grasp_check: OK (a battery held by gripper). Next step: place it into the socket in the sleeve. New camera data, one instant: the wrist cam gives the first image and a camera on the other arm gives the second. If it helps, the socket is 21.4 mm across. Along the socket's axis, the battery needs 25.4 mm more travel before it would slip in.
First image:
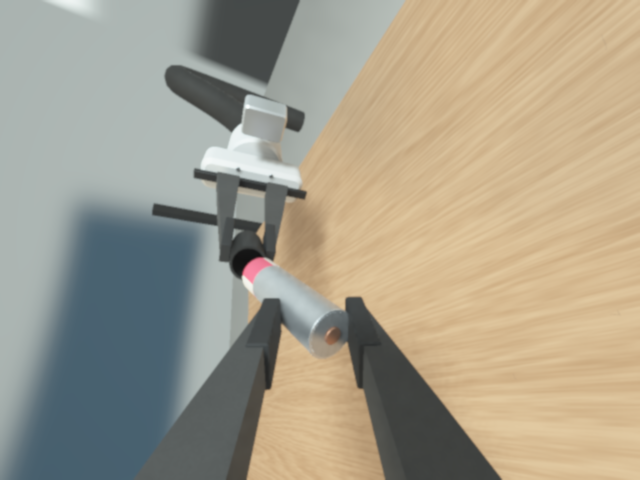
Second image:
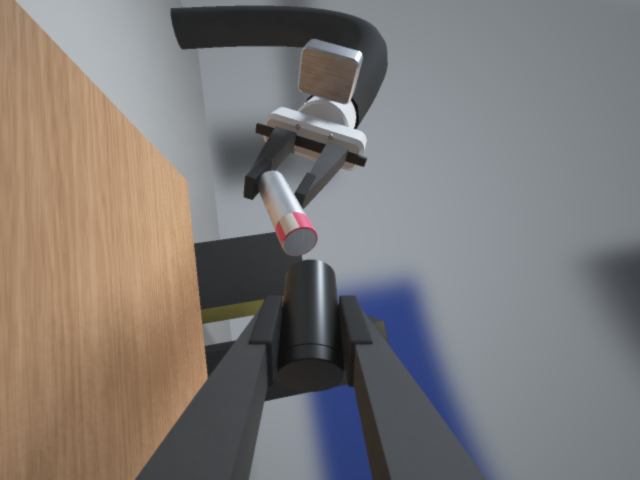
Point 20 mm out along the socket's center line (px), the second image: (310, 251)
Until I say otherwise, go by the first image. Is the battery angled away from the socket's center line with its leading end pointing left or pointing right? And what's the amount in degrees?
19 deg left
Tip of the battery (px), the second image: (300, 242)
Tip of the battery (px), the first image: (259, 274)
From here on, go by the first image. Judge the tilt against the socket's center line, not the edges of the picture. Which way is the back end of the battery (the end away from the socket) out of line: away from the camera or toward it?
Away from the camera
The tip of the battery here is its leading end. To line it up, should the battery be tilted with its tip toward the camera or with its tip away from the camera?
Tilt it 3° with its tip away from the camera.
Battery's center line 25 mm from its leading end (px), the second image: (288, 217)
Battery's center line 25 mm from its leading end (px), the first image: (278, 290)
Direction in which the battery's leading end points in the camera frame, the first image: [-0.54, -0.24, 0.81]
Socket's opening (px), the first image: (248, 263)
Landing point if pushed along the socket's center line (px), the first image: (257, 261)
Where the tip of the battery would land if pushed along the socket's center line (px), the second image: (298, 274)
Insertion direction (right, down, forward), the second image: [0.00, 0.62, -0.78]
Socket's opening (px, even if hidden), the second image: (310, 278)
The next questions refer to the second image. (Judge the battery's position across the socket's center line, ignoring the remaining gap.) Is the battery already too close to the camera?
Yes
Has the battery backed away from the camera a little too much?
No
